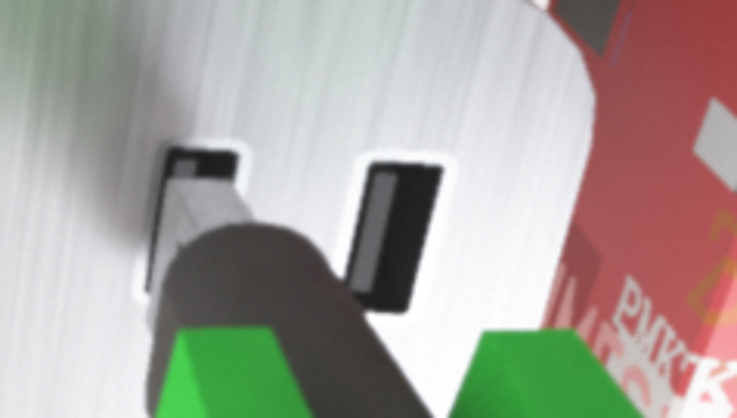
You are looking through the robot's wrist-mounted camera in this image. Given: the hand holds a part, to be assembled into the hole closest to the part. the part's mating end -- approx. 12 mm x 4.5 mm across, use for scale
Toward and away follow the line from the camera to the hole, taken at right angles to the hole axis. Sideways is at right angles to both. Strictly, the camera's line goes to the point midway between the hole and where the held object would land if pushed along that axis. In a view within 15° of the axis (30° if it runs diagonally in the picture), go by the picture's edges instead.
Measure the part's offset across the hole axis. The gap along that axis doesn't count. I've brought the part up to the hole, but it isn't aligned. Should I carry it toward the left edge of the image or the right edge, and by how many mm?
The right edge, 0.8 mm
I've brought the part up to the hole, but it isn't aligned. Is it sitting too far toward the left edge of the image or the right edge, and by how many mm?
The left edge, 0.8 mm
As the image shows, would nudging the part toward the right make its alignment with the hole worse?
No
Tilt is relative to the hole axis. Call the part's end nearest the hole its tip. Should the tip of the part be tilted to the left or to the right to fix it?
The tip should be tilted to the right.
